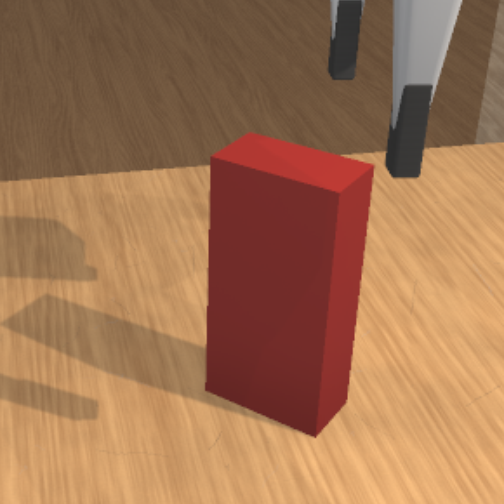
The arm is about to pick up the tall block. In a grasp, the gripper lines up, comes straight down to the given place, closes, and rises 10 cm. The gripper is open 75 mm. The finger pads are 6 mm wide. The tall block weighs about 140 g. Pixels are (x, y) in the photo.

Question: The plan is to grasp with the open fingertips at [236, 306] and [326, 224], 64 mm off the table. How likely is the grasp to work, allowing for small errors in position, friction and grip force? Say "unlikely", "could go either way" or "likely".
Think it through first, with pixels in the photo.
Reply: Way in: clear.
The fingers overlap it by 44 mm from their tips.
Width at the pads: 27 mm
Once gripped, the pads press on it head-on.
Weight: about 140 g
Center of mass: [283, 287], 1 mm horizontally from the middle of where it's gripped
The pads can hold that.
Answer: likely
